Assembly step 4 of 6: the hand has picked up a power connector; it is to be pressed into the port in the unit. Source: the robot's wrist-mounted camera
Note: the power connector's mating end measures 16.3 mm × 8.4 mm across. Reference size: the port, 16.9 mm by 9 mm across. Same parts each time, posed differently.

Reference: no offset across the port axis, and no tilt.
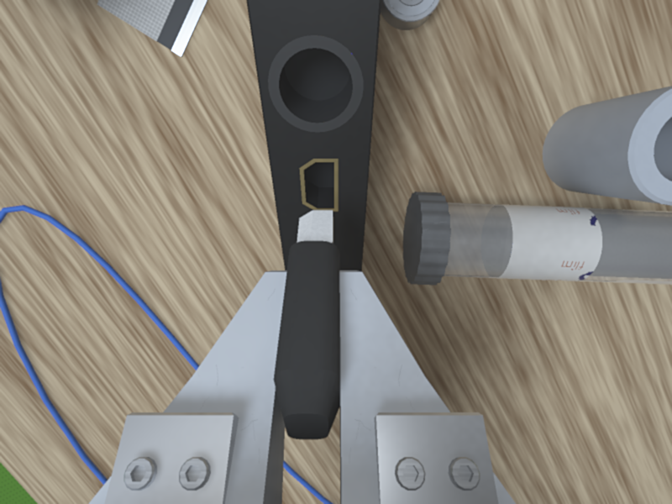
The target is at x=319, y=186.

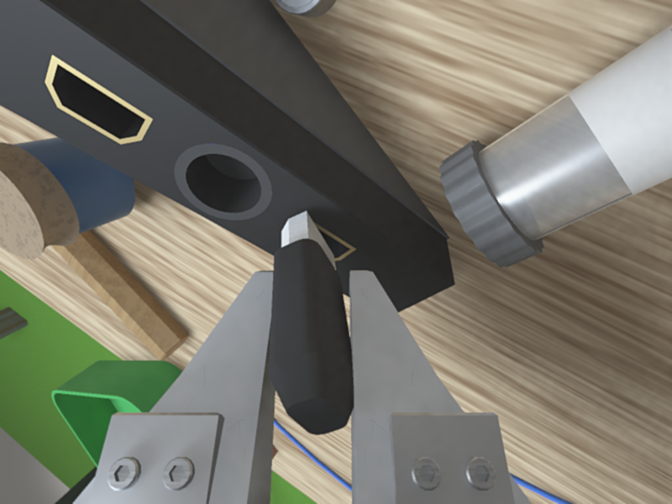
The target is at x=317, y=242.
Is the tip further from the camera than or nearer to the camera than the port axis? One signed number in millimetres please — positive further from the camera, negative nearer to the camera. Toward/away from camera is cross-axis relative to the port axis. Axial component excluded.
-4.3
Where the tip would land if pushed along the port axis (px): x=307, y=230

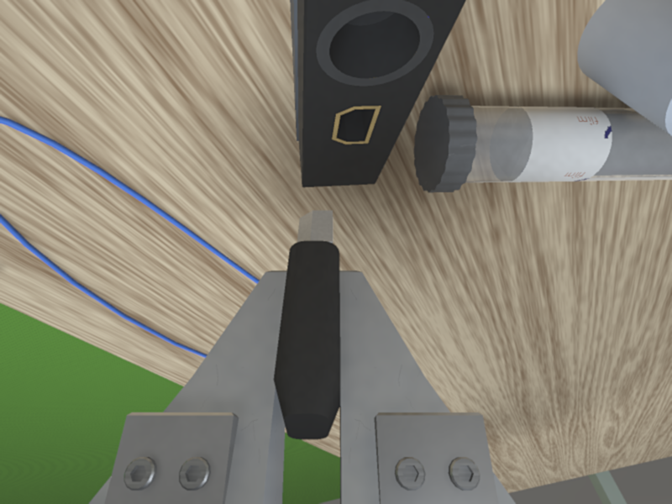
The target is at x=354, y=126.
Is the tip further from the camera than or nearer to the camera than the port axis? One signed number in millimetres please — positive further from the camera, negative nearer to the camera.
0.2
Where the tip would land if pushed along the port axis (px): x=308, y=131

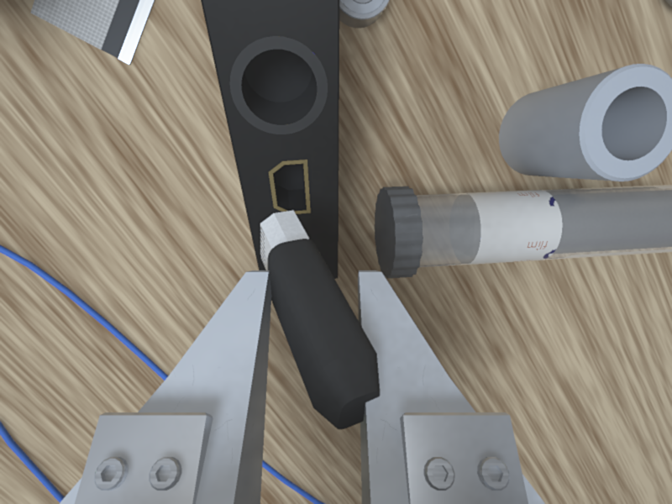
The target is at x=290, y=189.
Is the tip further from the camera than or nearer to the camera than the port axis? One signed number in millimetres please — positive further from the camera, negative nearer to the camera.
0.6
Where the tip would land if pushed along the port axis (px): x=274, y=191

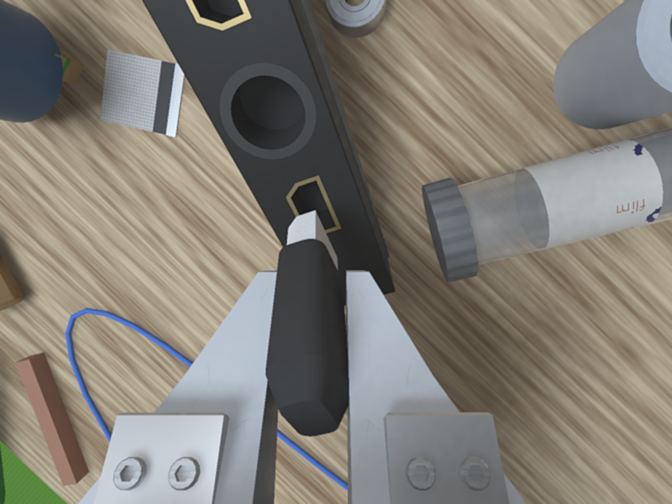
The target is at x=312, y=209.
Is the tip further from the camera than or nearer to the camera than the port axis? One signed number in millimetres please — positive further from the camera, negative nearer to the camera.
0.2
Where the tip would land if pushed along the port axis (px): x=312, y=209

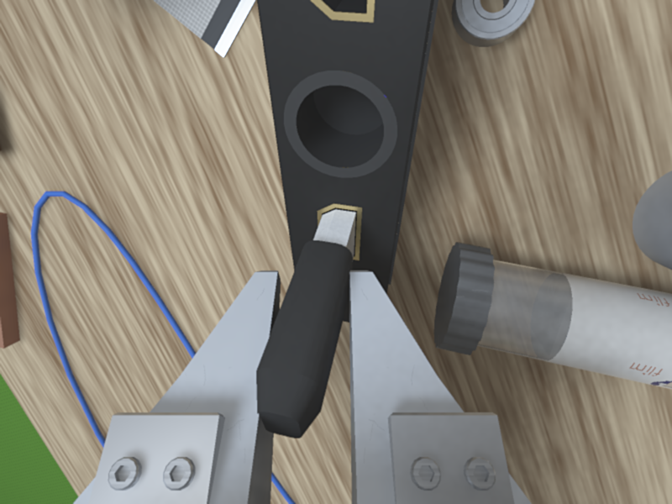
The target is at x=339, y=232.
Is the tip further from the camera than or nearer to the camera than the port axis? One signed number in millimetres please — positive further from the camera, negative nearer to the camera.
0.0
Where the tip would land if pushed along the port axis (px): x=339, y=232

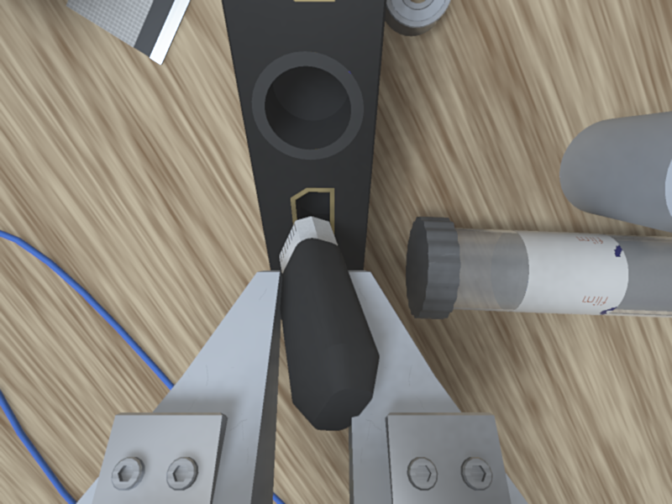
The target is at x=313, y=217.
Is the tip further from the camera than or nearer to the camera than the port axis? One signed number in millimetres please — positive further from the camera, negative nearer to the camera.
4.4
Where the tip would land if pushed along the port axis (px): x=303, y=228
